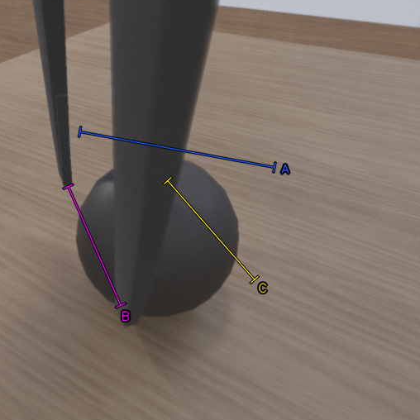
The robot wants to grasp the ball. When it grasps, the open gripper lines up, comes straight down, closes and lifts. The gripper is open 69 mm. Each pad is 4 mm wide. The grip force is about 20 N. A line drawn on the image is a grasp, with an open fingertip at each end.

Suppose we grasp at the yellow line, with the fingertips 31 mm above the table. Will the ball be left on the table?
Yes.
